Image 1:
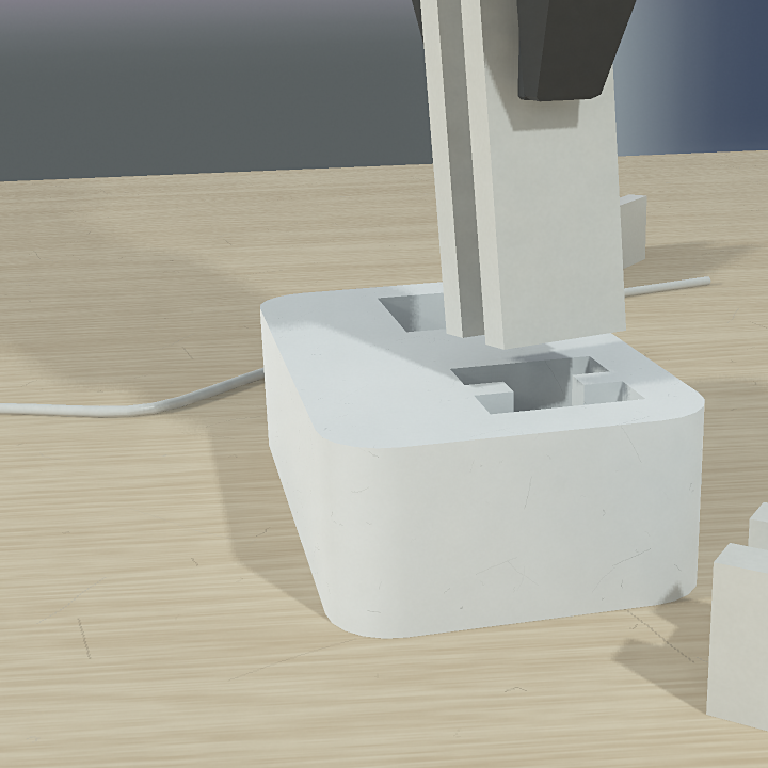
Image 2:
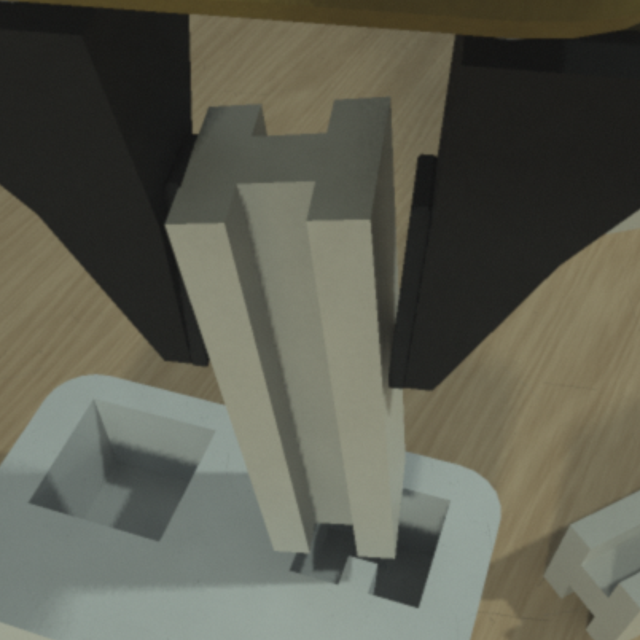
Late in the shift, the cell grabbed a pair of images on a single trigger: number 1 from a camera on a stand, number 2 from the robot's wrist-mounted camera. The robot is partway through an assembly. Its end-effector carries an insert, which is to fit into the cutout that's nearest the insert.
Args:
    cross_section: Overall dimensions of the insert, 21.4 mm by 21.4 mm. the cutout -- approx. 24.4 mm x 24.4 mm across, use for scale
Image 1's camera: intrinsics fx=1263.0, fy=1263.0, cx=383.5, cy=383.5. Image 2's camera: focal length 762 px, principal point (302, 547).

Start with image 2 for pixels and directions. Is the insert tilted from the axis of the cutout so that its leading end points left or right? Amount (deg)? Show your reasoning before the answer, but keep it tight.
Leading end at (341, 504)
50 mm back along its center line: (303, 283)
If it were straight, that would be at (350, 282)
The difference has a component of 47.0 px left
At about 7.9 px/mm, that's 47.0 / 7.9 = 5.9 mm
Its upper end leans asin(5.9 / 50) = 7° that way, so its leading end points right
Answer: 7° right

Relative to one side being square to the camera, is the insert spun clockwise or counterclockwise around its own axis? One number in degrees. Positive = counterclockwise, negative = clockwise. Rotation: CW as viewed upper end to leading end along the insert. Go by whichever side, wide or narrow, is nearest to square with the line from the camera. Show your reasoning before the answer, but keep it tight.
Across its leading end, its midline runs from (284, 501) to (400, 506)
Square to the camera, that would run from (283, 514) to (399, 493)
So it's rolled about 15° clockwise
Answer: -15

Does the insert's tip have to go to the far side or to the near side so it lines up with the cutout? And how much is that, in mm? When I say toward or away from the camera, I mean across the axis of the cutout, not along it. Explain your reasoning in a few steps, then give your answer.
Image 2: leading end at (341, 504), cutout at (371, 534)
Image 1: leading end at (533, 332), cutout at (543, 383)
Let g be the gap along the axis, d the offset away from image 2's camera, and s the offset to the right in image 2
s ≈ -6.1 mm
In image 2 it looks 4.9 mm out along the axis: 0.53 g + 0.85 d + 0.03 s = 4.9
In image 1 it looks 8.3 mm out along the axis: 0.95 g + 0.16 d - 0.26 s = 8.3
Solving: g = 6.8 mm, d = 1.8 mm
Answer: 1.8 mm to the near side

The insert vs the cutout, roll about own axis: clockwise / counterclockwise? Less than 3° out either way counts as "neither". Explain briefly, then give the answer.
Across its leading end, its midline runs from (284, 501) to (400, 506)
Matched to the cutout, that would run from (286, 492) to (398, 515)
So it's rolled about 10° counterclockwise
Answer: Counterclockwise
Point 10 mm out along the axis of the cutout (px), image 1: (543, 322)
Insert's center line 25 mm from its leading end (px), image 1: (523, 176)
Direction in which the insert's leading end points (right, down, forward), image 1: [0.09, 0.98, 0.19]
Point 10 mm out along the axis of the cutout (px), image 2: (375, 505)
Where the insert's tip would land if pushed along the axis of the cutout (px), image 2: (340, 523)
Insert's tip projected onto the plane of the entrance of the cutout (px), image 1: (533, 371)
